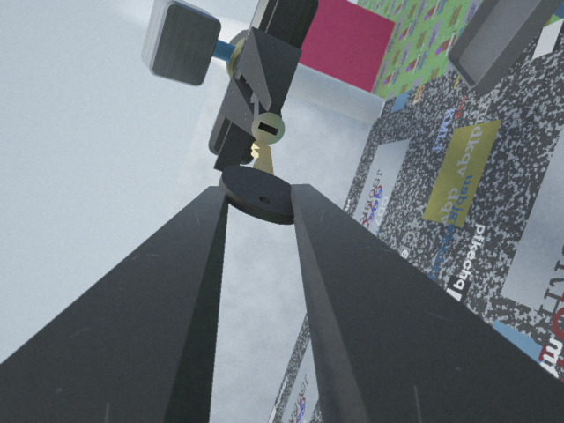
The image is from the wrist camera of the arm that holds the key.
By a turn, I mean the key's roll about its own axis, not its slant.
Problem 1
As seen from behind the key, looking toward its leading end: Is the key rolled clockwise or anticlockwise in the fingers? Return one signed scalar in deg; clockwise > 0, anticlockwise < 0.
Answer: 23
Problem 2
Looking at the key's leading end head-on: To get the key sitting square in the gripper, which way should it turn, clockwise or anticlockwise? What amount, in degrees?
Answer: clockwise, 23°
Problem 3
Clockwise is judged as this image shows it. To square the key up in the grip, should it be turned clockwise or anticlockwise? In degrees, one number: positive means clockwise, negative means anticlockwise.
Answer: -23
